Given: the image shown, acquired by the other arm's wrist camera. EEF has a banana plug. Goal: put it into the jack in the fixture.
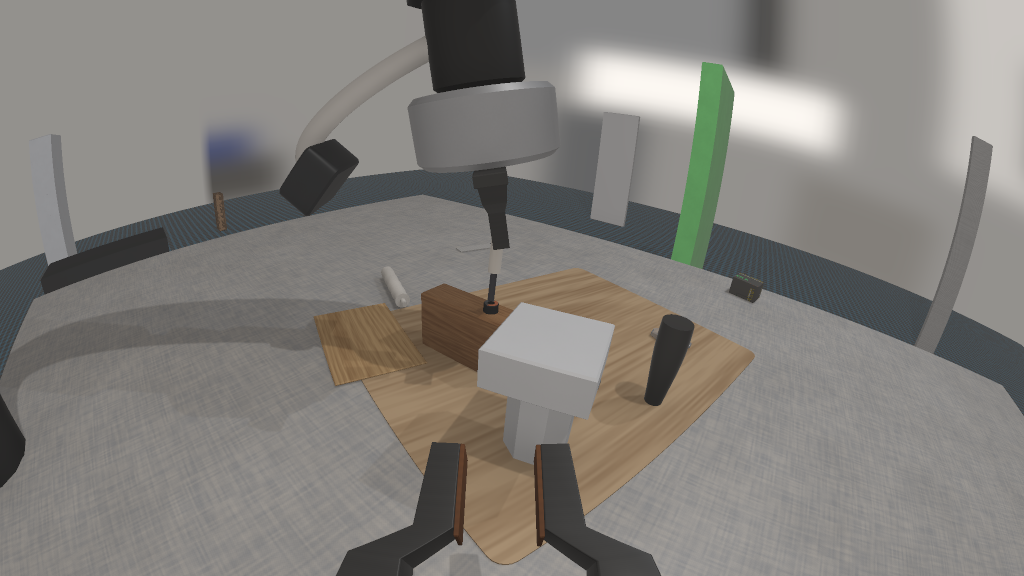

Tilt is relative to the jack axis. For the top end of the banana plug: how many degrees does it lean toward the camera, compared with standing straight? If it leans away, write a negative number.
-5°
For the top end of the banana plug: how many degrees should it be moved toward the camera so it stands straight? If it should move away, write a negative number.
+5°
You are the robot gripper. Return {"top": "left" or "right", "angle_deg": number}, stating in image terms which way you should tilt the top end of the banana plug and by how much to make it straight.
{"top": "left", "angle_deg": 3}
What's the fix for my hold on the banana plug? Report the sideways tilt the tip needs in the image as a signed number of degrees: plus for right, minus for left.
3°
